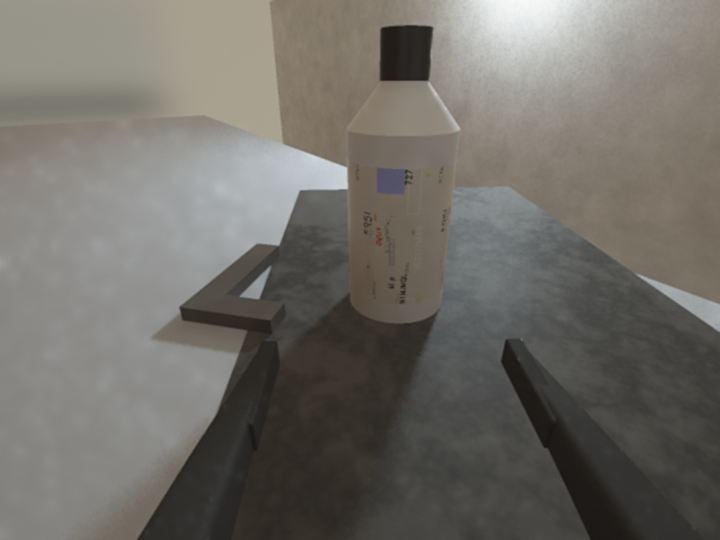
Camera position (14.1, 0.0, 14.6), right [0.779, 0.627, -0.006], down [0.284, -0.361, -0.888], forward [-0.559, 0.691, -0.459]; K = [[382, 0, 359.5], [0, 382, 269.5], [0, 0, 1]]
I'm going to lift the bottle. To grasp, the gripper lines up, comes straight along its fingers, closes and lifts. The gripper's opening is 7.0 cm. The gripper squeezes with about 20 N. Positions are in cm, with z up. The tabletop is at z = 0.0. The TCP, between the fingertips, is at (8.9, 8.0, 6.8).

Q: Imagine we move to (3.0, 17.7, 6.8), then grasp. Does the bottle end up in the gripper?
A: No

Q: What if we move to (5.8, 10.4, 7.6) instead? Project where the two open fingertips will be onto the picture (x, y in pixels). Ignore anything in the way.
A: (273, 272) and (452, 270)

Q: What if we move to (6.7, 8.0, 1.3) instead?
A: (258, 436) and (428, 434)

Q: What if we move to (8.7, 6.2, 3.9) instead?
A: (240, 451) and (461, 448)

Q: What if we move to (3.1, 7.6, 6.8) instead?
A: (173, 297) and (352, 295)

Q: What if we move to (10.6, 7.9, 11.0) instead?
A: (307, 244) and (603, 242)

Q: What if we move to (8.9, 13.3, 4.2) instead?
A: (378, 337) and (537, 335)
